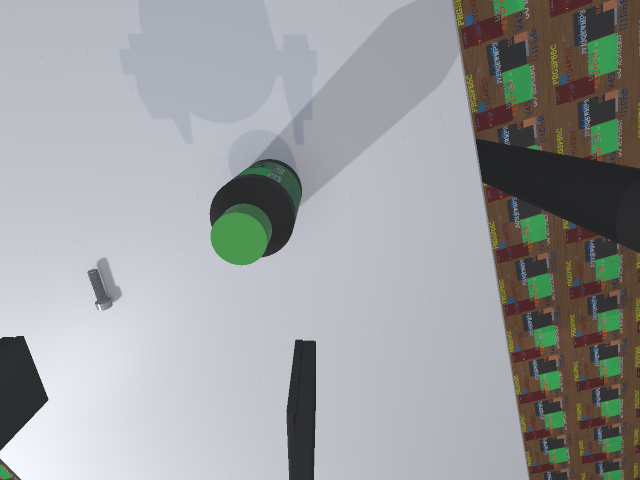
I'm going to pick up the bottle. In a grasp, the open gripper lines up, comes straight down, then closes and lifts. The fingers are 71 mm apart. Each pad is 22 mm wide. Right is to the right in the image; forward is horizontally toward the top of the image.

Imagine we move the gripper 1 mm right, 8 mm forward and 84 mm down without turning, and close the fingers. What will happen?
It's held firmly, and lifts cleanly.

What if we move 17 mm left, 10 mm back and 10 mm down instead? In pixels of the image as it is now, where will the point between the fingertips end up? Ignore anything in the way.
[132, 372]

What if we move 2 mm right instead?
[173, 370]

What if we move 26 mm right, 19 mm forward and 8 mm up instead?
[251, 331]

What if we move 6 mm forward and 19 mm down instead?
[189, 311]

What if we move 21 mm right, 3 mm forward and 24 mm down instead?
[259, 312]

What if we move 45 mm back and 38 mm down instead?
[223, 387]

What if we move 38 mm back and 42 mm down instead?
[224, 368]

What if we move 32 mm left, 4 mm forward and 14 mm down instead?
[79, 326]
